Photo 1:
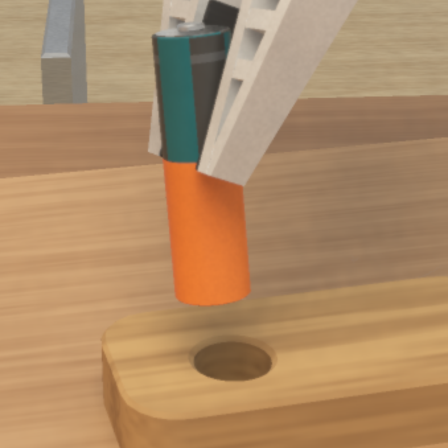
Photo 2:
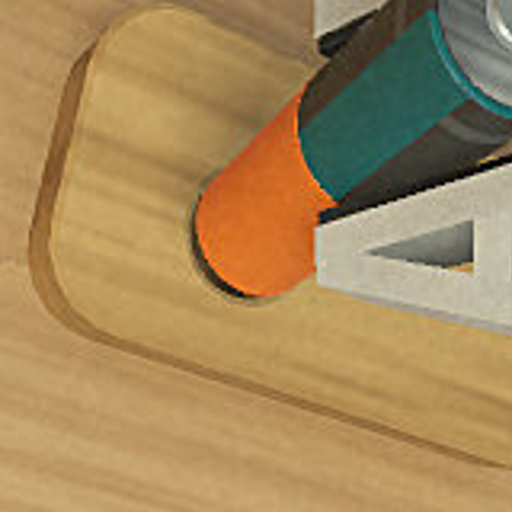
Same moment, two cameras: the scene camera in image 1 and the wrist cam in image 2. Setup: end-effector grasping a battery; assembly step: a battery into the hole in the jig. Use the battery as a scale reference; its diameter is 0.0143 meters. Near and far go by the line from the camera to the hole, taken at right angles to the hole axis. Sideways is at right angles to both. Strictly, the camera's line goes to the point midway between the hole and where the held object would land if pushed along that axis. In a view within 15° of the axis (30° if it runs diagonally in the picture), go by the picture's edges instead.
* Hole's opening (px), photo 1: [232, 357]
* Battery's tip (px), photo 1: [213, 294]
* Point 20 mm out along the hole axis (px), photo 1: [234, 267]
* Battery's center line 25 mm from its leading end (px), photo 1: [202, 165]
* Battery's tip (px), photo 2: [255, 233]
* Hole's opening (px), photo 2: [250, 235]
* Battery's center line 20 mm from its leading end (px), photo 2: [333, 168]
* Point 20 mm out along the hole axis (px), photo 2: [315, 216]
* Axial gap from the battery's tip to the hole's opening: 16 mm
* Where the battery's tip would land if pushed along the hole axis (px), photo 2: [207, 247]
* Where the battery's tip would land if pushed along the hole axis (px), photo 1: [212, 369]
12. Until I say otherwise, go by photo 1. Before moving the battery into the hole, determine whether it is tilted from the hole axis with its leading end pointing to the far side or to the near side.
Near side
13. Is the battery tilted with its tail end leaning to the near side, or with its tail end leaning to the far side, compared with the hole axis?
Far side
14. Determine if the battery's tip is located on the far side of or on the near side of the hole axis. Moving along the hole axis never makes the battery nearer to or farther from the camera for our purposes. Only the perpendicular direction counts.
Near side
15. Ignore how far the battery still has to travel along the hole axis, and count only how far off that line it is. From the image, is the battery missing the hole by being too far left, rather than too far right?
Yes
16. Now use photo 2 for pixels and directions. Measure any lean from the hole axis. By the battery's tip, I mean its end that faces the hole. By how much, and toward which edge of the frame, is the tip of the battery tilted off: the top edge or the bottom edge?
10.6° toward the bottom edge
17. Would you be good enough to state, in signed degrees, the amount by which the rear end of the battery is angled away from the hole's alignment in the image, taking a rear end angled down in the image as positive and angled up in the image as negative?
-10.6°
